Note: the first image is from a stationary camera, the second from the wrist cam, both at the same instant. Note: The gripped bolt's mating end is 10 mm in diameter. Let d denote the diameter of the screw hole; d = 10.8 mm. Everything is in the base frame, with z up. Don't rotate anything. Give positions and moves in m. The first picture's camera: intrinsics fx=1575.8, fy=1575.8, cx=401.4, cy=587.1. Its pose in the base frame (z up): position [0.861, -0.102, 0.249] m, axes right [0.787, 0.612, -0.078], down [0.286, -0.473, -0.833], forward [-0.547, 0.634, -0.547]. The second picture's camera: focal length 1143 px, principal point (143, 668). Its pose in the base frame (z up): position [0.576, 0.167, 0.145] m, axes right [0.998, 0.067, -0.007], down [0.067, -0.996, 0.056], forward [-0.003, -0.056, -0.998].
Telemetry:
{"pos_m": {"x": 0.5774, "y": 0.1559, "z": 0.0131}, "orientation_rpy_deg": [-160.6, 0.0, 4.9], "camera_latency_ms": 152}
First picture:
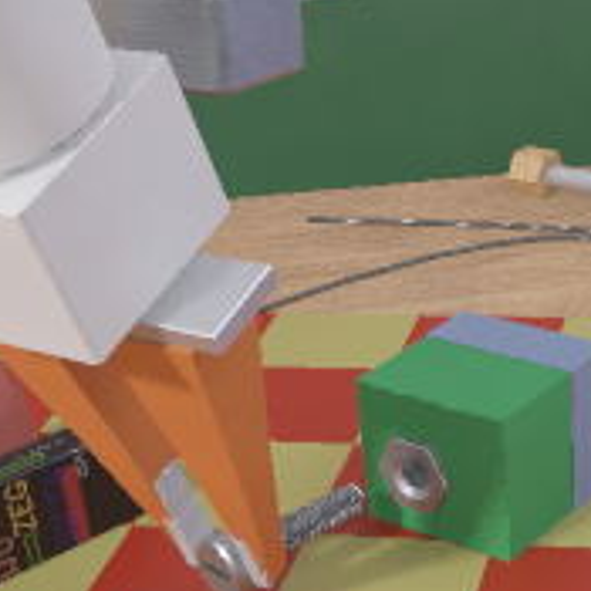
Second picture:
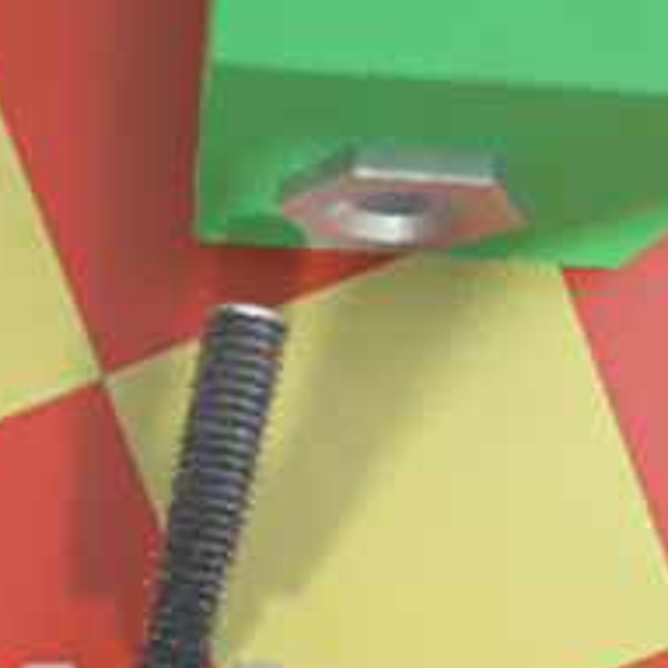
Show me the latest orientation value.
[-160.6, 0.0, 4.9]

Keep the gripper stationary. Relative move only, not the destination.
{"x": 0.0000, "y": 0.0000, "z": 0.0000}
